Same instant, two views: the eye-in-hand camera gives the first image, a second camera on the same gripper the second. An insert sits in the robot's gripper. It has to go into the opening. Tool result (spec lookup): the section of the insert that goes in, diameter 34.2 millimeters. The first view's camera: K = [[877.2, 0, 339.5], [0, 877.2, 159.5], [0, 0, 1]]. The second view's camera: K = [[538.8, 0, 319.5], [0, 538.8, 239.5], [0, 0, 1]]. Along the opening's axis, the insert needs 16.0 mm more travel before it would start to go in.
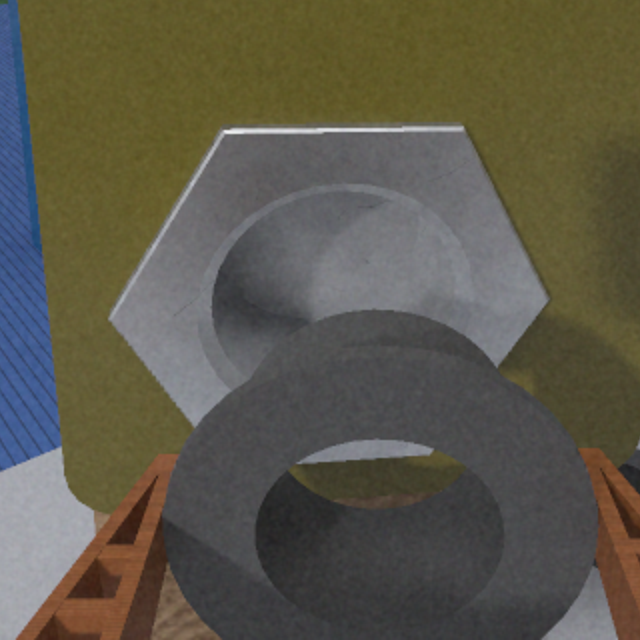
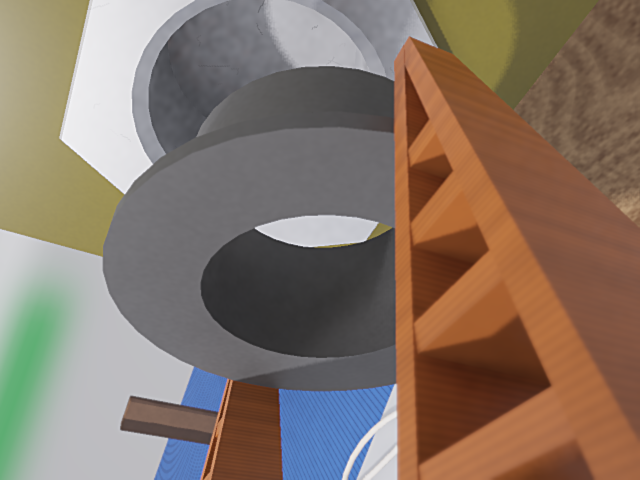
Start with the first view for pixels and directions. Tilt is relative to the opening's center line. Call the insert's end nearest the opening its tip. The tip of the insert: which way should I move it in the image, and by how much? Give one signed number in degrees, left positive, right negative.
9.1°
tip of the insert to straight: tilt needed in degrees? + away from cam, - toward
-3.0°
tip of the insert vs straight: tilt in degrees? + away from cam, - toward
+3.0°
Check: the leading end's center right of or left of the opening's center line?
Right
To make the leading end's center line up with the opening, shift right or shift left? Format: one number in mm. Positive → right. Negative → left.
-1
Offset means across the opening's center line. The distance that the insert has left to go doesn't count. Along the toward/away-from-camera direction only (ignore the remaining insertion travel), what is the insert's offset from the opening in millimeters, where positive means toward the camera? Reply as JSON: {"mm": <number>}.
{"mm": -8}
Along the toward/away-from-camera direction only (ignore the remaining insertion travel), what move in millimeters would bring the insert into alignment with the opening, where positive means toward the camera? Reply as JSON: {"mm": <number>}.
{"mm": 8}
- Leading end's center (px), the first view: (376, 426)
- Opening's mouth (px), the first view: (337, 310)
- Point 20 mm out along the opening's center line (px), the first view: (362, 402)
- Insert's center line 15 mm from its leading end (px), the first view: (378, 517)
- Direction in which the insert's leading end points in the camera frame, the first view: [0.02, -0.38, 0.93]
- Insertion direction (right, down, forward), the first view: [-0.14, -0.38, 0.91]
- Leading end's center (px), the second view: (323, 182)
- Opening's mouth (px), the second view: (264, 121)
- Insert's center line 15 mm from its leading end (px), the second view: (323, 274)
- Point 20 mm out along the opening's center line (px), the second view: (265, 200)
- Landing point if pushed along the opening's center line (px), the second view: (314, 122)
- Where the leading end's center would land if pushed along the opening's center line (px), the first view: (355, 352)
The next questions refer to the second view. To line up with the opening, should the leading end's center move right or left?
Left
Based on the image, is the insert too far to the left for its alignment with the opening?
No
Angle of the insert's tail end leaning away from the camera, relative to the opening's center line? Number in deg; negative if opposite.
8.2
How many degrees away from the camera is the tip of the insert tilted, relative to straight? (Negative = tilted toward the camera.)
-8.2°
